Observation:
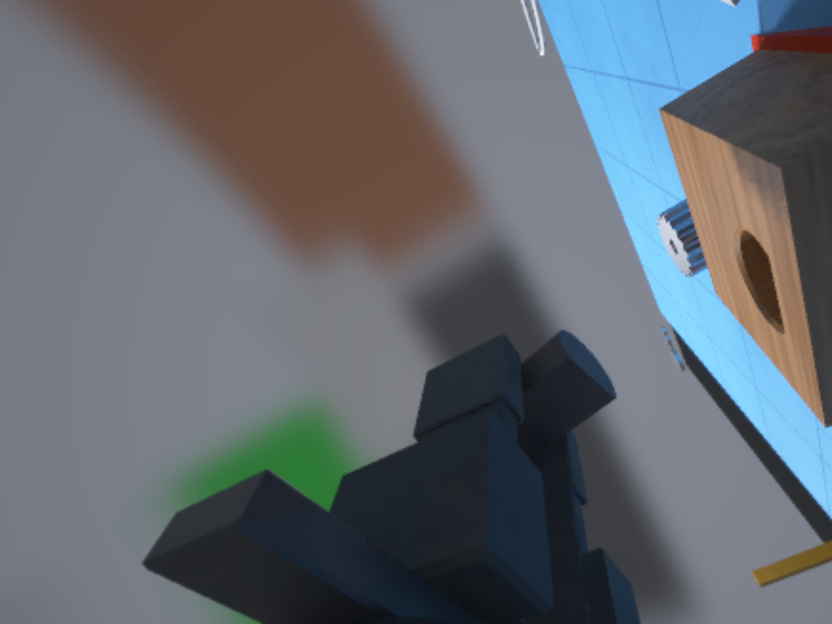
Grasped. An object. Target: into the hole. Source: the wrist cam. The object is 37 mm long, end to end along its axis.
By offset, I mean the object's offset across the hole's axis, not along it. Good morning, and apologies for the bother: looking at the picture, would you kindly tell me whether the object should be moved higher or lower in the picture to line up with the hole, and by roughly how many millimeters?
Higher, by 1.0 mm

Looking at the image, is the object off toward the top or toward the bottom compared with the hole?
It's off toward the bottom of the image.

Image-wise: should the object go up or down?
Up

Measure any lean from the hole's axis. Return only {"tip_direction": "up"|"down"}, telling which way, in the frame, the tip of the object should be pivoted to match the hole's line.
{"tip_direction": "down"}

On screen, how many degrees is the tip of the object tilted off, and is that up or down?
13°, up

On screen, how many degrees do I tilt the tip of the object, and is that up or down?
13°, down

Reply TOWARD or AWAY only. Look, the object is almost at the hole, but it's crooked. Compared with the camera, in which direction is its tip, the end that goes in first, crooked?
TOWARD

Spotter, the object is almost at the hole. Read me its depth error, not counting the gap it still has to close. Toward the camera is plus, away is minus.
-5.3 mm

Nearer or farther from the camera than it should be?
farther
